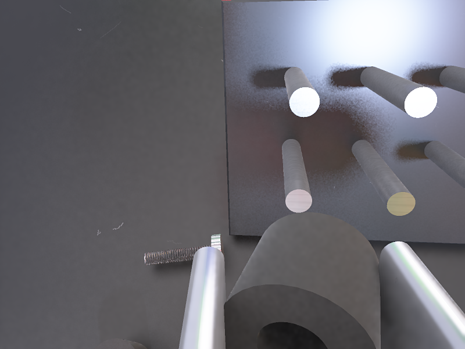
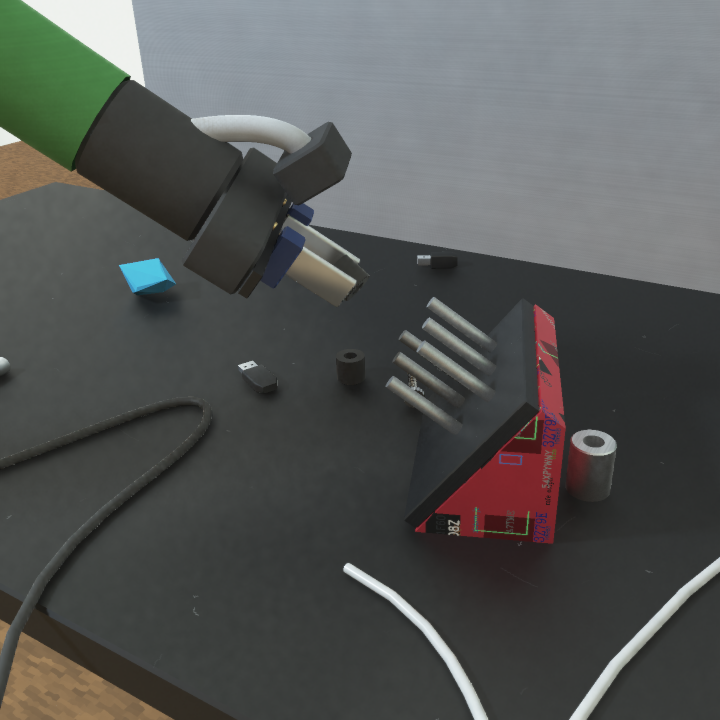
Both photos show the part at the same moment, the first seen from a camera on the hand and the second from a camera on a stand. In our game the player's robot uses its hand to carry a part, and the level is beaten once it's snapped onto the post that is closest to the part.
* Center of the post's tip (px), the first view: (298, 201)
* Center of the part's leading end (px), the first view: (315, 264)
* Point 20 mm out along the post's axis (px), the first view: (304, 242)
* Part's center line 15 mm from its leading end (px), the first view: (297, 332)
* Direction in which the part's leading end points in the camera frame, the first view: [0.35, -0.37, 0.86]
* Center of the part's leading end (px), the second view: (357, 288)
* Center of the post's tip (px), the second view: (402, 334)
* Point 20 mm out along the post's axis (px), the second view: (375, 315)
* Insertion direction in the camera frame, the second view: [0.81, 0.57, 0.16]
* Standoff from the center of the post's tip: 0.0379 m
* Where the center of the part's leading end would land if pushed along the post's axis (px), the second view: (409, 325)
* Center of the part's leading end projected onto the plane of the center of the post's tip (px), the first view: (299, 175)

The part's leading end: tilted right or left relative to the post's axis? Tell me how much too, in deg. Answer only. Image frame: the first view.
Right, 15°

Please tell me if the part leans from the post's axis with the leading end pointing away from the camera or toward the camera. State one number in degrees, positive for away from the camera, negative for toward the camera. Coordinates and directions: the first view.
3

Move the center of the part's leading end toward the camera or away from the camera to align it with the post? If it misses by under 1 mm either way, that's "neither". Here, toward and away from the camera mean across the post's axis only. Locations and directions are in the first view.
Away

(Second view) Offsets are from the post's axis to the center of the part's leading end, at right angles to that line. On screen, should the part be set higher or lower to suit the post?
lower

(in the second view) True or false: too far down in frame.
False

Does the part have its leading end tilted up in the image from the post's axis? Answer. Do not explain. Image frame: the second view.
No
